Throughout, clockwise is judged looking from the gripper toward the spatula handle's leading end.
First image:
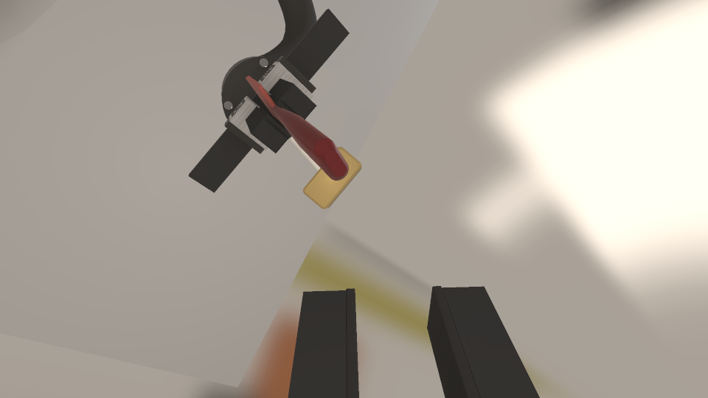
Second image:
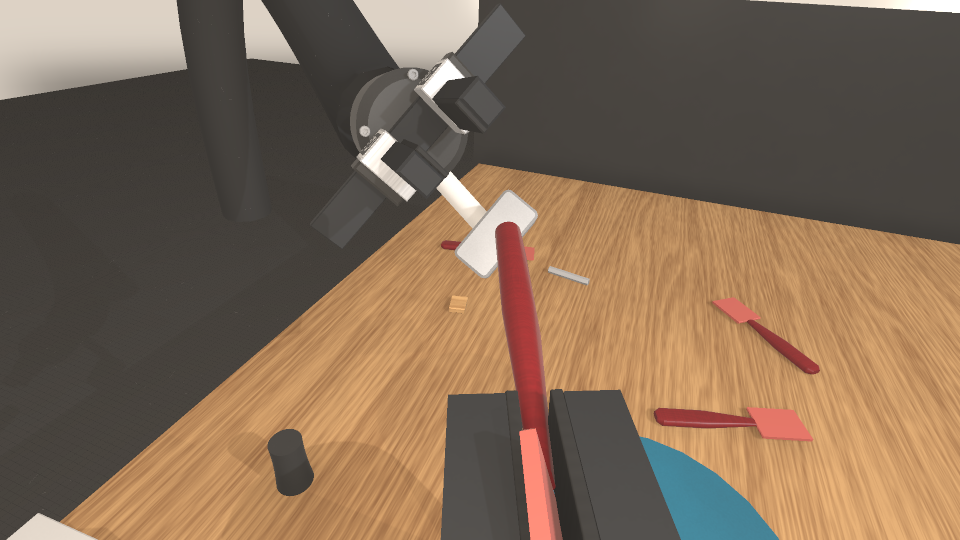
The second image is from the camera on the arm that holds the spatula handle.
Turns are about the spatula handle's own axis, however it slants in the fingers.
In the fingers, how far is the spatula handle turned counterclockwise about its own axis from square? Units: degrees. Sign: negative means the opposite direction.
13
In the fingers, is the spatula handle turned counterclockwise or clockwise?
Counterclockwise
